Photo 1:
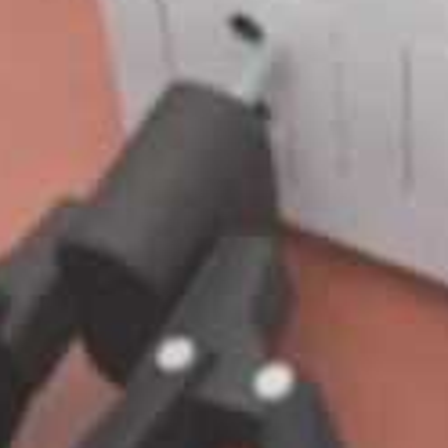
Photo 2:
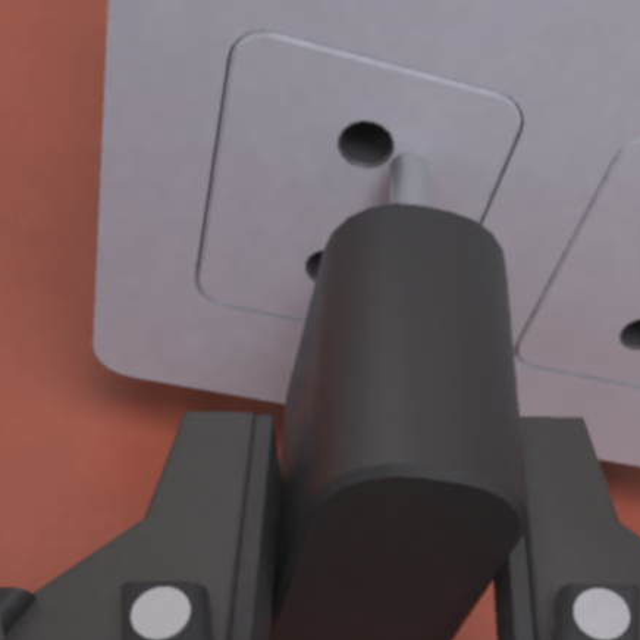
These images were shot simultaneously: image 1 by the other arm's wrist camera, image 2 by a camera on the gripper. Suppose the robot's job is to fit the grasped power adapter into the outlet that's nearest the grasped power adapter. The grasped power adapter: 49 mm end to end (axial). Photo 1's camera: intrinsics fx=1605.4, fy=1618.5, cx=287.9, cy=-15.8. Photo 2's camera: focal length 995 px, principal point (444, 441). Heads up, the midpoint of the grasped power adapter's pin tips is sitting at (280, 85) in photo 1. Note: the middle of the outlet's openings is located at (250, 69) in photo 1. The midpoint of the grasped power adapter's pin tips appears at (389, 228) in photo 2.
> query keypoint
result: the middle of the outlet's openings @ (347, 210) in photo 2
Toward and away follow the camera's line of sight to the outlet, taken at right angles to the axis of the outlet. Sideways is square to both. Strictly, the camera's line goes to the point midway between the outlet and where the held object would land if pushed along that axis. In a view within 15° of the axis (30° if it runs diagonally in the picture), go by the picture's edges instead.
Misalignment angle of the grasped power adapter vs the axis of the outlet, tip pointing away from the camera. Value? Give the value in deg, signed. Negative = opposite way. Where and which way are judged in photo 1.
0
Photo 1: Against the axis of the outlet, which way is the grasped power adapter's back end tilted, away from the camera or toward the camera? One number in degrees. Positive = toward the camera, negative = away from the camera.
0
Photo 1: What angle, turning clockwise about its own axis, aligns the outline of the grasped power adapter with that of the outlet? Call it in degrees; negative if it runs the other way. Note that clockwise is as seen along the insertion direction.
1
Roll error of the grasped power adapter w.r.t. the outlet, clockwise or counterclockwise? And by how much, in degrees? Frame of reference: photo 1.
Counterclockwise, 1°
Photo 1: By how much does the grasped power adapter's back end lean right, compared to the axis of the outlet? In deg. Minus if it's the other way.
1
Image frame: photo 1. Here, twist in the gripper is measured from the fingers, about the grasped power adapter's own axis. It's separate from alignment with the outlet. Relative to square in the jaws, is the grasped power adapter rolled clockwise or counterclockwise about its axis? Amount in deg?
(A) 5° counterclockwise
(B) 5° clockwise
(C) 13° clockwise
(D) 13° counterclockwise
C
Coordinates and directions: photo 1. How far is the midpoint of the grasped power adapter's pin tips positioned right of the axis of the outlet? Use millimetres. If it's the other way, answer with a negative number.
5
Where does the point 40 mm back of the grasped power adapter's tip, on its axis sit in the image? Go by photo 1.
(153, 280)
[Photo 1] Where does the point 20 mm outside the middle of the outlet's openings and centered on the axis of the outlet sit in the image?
(188, 159)
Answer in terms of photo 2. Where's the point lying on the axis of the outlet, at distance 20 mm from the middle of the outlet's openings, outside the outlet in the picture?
(339, 334)
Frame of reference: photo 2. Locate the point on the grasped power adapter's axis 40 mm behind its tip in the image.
(385, 509)
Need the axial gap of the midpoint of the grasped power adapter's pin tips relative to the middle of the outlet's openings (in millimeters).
0 mm
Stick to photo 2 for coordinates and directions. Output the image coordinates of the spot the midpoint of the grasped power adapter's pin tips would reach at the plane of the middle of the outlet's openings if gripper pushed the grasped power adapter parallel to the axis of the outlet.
(389, 226)
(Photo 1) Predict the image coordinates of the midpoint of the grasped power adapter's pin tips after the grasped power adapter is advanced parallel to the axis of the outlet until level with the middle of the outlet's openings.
(280, 84)
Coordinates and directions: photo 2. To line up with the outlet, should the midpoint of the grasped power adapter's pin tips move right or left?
Left
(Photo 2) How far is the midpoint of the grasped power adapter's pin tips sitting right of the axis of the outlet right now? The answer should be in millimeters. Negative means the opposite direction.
5
